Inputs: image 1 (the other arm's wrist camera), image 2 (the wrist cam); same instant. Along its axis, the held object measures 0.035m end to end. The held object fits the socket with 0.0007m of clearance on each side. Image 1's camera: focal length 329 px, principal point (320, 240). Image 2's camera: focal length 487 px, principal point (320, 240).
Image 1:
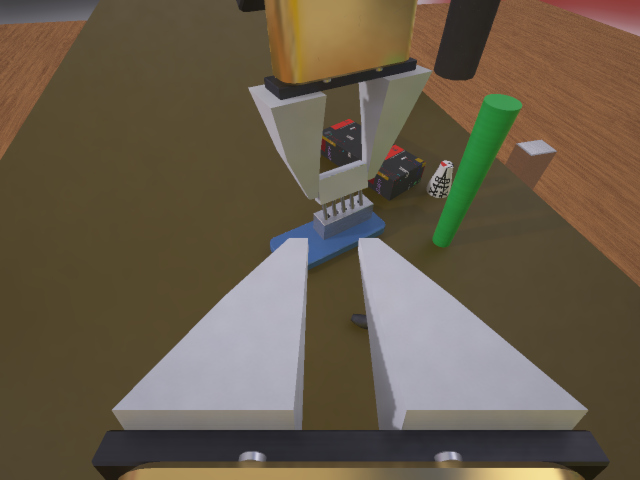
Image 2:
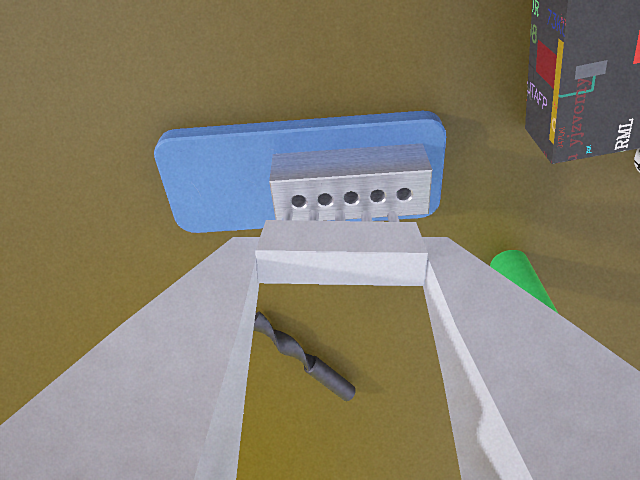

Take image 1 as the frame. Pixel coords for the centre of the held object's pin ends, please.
(343, 211)
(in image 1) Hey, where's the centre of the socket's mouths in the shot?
(344, 208)
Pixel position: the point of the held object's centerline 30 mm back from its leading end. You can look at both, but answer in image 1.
(340, 176)
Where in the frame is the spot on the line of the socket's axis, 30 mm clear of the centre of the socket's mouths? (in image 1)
(347, 177)
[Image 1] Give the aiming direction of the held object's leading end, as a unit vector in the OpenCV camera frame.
[0.13, 0.80, 0.59]
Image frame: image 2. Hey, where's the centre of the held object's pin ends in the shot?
(340, 214)
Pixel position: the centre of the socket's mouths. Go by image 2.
(351, 198)
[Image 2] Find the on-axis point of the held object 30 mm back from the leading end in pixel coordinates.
(340, 258)
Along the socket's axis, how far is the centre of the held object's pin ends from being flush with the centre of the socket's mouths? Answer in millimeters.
1.7 mm
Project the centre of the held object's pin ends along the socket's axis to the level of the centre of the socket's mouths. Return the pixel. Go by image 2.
(339, 211)
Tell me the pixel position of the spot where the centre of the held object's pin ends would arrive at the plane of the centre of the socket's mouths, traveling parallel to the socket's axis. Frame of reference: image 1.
(343, 213)
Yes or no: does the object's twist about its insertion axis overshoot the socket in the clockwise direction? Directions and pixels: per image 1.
Yes
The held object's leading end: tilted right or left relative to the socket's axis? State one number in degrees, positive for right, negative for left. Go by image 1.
+10
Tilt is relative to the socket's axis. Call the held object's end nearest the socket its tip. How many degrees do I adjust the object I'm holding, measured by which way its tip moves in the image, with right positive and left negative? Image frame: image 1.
-10°
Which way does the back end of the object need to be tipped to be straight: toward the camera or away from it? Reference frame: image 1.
The back end needs to be tipped toward the camera.
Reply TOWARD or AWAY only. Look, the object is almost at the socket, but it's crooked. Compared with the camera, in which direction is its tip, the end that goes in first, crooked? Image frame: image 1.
TOWARD
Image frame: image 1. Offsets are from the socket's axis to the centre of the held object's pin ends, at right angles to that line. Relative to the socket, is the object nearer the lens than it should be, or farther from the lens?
Nearer
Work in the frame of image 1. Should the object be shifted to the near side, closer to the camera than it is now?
No
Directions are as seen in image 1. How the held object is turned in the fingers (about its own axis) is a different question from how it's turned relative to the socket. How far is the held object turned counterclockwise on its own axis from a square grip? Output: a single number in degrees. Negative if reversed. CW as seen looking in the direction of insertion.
0
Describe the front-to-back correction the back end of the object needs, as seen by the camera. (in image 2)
Leaning away from the camera
